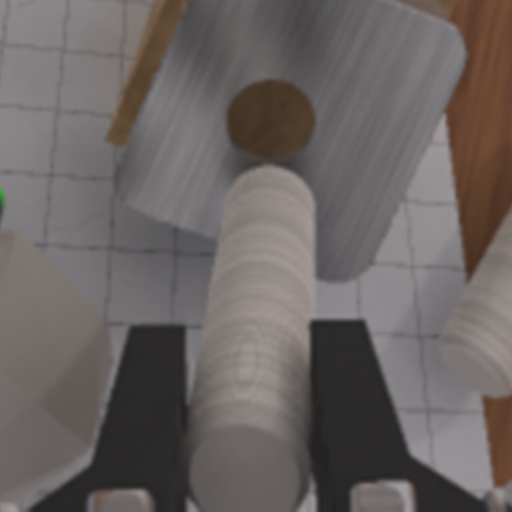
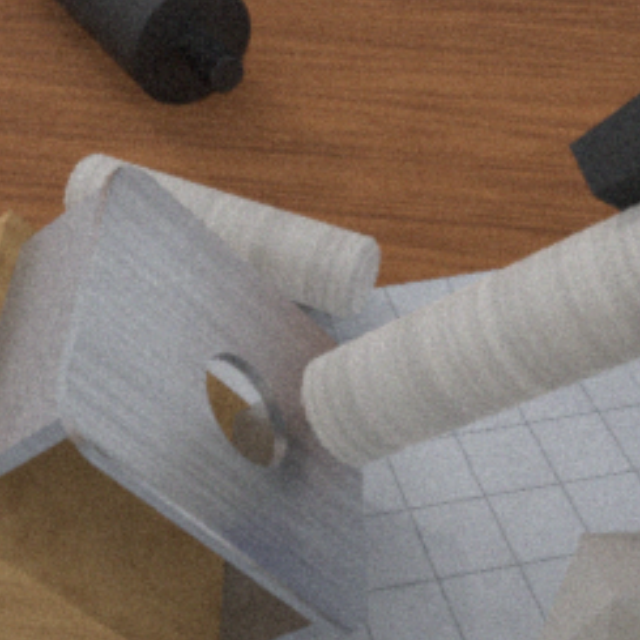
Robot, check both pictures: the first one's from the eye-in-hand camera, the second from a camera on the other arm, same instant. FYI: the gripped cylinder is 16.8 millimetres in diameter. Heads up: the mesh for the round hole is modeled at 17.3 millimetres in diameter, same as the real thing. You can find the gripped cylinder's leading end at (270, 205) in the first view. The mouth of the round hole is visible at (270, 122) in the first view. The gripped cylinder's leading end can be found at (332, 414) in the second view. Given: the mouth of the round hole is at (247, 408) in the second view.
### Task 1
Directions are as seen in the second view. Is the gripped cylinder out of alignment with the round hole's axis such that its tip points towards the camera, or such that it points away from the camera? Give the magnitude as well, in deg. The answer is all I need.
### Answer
away, 6°

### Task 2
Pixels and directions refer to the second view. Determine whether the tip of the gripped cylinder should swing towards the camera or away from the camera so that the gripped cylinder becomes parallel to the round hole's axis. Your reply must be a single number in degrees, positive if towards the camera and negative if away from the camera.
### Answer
6

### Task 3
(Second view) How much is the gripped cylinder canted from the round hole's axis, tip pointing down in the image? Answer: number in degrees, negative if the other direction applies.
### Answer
-3

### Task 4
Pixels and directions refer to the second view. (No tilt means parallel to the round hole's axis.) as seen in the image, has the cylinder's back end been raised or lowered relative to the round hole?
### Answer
it's been lowered.

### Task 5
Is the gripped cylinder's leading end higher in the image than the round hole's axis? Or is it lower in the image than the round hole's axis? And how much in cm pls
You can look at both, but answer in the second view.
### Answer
lower, 0.63 cm

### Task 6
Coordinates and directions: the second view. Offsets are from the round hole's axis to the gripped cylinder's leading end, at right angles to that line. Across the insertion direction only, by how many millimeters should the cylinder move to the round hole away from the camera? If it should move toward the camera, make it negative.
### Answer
-12.6 mm

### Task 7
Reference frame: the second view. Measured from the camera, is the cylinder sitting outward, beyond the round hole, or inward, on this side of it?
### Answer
Outward
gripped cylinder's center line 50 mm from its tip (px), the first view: (253, 384)
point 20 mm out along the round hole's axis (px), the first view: (275, 180)
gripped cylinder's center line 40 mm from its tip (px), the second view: (576, 309)
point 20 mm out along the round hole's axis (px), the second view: (361, 347)
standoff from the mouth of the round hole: 0.51 cm
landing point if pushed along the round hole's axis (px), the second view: (306, 427)
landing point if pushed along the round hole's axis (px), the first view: (269, 190)

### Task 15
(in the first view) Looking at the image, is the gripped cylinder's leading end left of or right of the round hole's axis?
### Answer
left

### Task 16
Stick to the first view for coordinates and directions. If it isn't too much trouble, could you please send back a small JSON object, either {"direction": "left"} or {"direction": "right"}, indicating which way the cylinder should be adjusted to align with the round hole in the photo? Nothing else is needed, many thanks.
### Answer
{"direction": "right"}
